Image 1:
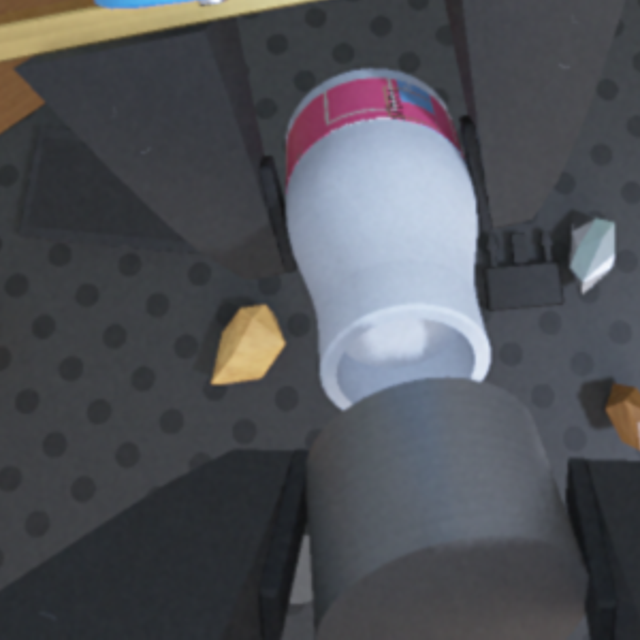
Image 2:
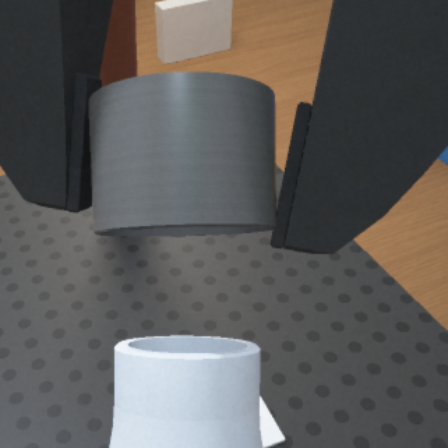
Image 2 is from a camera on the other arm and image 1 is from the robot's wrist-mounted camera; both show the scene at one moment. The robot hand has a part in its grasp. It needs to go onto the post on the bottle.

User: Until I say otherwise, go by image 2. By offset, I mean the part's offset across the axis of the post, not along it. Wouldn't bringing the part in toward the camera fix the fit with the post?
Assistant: No
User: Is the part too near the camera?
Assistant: Yes
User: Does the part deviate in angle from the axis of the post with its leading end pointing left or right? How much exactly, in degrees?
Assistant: Right, 2°
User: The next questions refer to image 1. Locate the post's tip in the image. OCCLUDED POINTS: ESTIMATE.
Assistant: (406, 369)
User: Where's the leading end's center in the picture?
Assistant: (423, 458)
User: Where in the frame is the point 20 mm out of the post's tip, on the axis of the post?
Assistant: (425, 486)
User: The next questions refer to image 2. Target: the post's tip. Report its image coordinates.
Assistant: (187, 344)
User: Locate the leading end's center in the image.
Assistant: (184, 232)
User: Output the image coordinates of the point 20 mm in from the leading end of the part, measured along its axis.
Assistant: (181, 109)
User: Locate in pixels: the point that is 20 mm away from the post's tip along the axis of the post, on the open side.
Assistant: (188, 233)
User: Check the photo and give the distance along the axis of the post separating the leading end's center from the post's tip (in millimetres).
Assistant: 19.8 mm
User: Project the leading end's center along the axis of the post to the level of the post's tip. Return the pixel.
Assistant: (183, 348)
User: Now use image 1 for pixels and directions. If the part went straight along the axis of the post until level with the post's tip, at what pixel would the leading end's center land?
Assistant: (404, 344)
